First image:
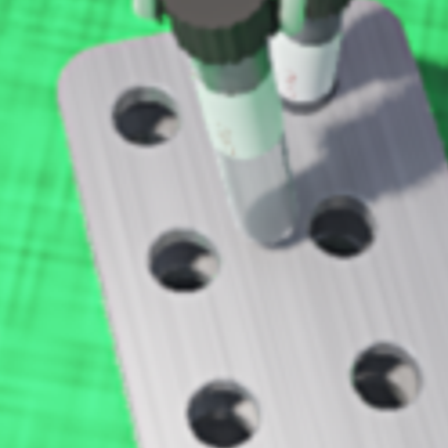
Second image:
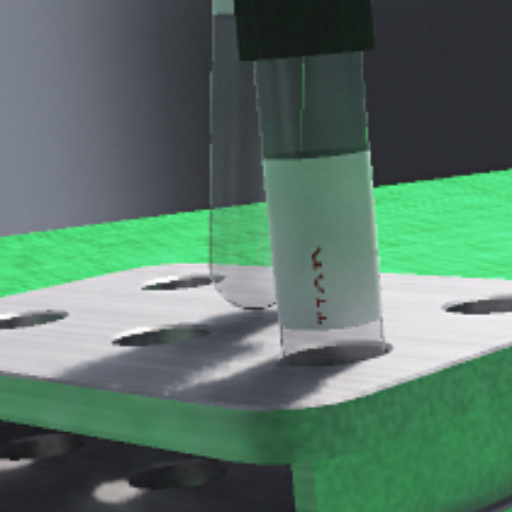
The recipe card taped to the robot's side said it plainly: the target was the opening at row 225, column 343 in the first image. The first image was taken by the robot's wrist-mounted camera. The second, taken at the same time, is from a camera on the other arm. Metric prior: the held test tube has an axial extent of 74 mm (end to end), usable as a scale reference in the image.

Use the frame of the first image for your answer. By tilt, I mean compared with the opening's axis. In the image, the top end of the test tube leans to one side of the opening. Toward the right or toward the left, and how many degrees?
Toward the left, 7.7°
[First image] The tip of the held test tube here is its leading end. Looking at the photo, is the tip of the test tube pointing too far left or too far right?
It's pointing too far right.
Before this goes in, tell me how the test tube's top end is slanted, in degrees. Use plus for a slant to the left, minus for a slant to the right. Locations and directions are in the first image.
+7.7°
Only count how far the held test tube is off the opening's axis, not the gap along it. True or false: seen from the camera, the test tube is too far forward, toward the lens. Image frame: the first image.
True
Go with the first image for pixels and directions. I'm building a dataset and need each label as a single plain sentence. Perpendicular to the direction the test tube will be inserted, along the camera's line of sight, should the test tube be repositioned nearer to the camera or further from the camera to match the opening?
It should be repositioned further from the camera.
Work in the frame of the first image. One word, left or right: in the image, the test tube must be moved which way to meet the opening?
right
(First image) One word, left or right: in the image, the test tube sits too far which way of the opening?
left
